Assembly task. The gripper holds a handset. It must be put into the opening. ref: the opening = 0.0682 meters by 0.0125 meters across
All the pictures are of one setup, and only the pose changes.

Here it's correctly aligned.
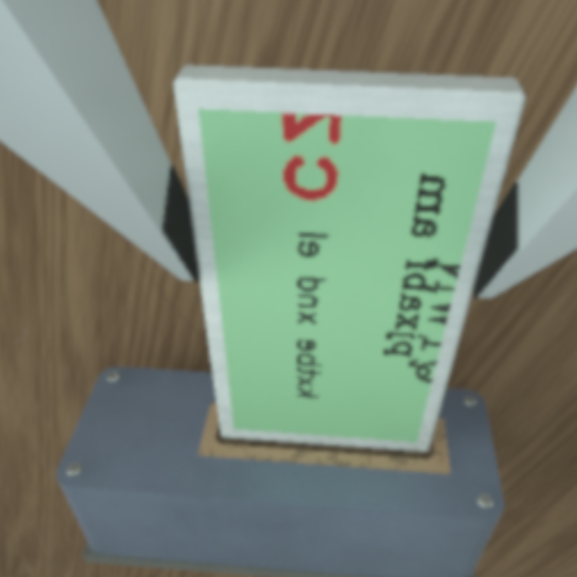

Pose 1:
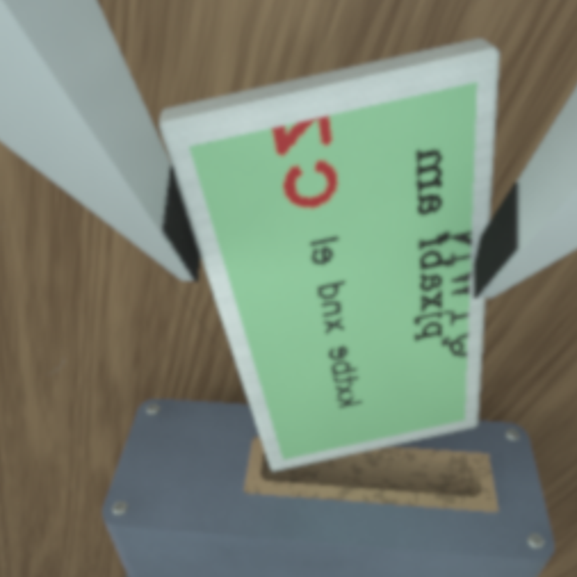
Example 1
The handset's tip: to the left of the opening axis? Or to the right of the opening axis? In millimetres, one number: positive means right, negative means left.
-0.9
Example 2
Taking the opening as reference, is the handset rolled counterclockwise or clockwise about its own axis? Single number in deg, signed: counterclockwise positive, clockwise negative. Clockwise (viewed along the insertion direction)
13
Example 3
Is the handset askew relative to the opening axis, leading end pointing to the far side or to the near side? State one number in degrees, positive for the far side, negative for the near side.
0
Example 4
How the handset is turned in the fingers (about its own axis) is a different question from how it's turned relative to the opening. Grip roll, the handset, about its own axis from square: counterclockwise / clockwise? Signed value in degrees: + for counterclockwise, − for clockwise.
13
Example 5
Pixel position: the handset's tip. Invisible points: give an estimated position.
[371, 439]
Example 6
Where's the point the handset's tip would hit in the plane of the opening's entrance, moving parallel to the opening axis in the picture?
[369, 455]
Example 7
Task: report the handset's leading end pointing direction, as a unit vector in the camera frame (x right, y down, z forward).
[0.17, 0.72, 0.67]

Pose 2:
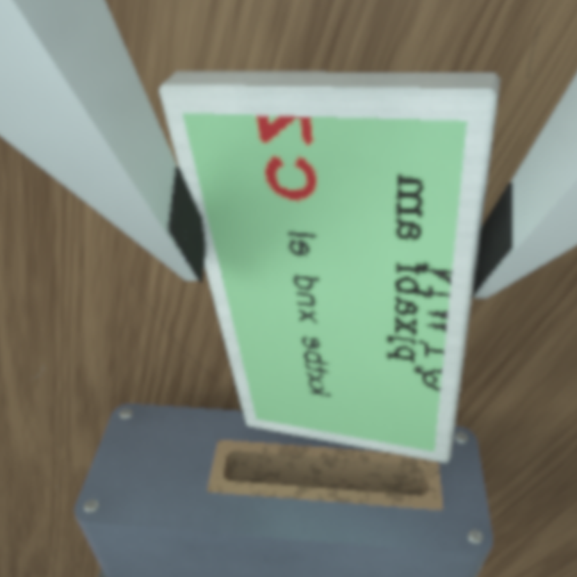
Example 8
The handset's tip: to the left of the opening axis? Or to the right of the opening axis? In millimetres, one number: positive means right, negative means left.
5.4
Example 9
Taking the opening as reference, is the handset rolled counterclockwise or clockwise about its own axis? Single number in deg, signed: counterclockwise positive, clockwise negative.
-13
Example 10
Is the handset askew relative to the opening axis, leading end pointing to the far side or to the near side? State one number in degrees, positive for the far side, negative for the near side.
1
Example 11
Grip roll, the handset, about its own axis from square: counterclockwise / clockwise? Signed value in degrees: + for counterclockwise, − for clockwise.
-13
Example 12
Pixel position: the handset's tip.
[345, 433]
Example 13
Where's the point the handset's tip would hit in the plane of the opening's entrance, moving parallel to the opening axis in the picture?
[342, 469]
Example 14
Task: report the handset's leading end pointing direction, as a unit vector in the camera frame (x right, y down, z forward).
[0.10, 0.70, 0.70]
